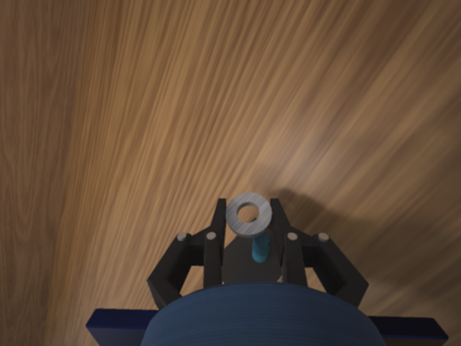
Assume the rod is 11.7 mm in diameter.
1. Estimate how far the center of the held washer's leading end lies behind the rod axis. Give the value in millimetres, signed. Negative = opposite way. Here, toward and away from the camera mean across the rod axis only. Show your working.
Leading end at x=248, y=215, rod at x=262, y=239
Gap along the axis ≈ 3.1 mm
Pushed straight on, it lands at x=248, y=217
Its miss has a component of 20.2 px away from the viewer
Scale that way ≈ 1.44 px/mm
Offset = 20.2 / 1.44 = 14.0 mm
So: 14.0
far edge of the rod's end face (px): x=262, y=232
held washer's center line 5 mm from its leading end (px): x=248, y=212
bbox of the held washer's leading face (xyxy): [226, 196, 271, 237]
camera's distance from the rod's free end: 12.9 cm
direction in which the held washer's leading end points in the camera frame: [0.16, 0.62, 0.77]
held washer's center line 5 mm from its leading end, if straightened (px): x=248, y=212
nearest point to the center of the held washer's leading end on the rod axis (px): x=262, y=237
